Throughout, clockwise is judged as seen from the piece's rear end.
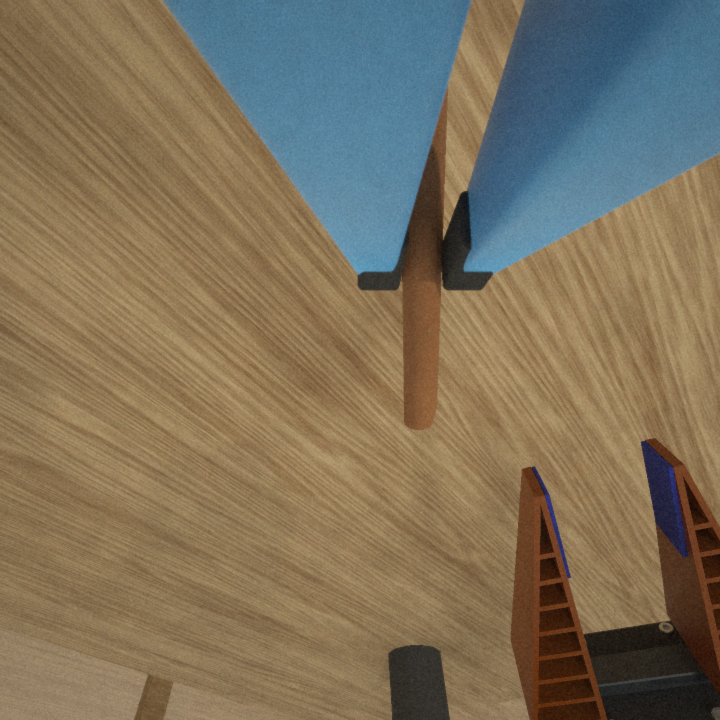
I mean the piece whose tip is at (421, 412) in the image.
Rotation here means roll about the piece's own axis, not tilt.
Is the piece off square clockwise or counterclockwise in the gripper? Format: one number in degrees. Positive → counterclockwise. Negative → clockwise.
-18
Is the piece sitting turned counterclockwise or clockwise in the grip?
Clockwise
